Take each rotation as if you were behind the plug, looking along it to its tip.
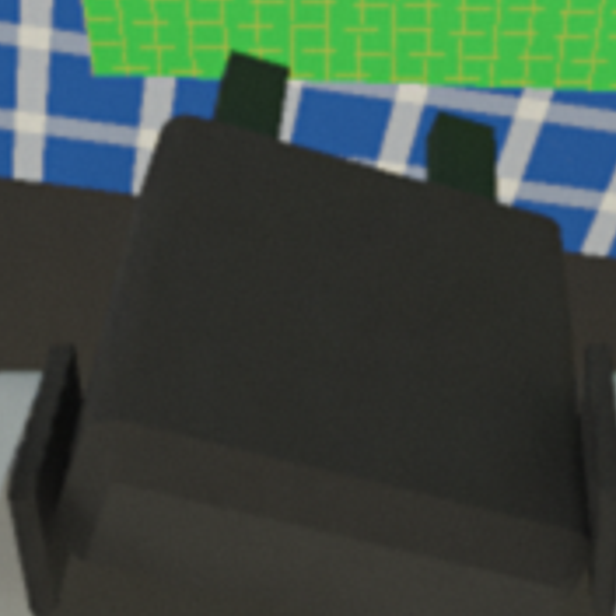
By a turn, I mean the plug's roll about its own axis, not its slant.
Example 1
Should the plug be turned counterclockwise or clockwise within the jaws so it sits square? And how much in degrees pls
19° counterclockwise
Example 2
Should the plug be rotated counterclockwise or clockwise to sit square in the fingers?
counterclockwise
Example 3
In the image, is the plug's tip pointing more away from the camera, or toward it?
away
